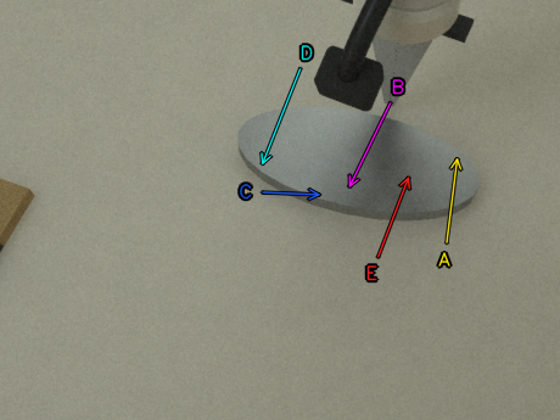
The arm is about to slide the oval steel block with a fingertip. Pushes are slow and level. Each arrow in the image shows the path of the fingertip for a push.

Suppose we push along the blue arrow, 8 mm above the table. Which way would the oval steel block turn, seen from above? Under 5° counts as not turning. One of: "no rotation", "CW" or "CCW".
no rotation
